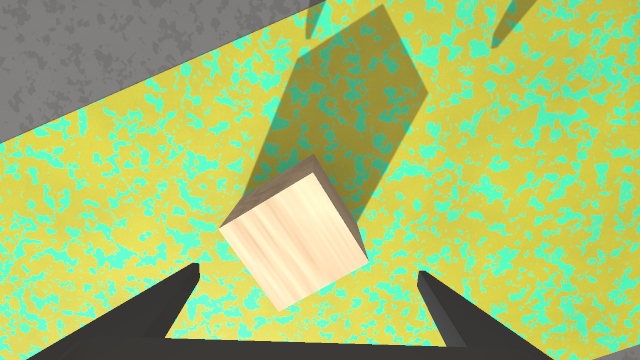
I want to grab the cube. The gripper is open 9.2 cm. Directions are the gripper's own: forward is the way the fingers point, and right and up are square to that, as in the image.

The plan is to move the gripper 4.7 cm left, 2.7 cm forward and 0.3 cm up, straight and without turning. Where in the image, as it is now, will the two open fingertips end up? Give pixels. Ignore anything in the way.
(121, 233) and (308, 240)

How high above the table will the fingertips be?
3.9 cm

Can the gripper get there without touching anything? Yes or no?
No

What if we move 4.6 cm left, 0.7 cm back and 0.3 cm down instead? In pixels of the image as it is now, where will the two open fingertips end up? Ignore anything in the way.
(77, 282) and (309, 289)

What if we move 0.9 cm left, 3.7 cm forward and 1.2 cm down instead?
(206, 255) and (378, 261)

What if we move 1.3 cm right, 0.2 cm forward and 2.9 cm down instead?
(233, 329) and (438, 335)

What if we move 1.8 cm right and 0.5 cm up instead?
(243, 262) and (462, 270)

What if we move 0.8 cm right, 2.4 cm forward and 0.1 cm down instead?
(232, 247) and (418, 254)

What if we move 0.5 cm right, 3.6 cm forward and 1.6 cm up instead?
(231, 207) and (409, 214)

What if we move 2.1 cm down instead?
(201, 315) and (412, 322)
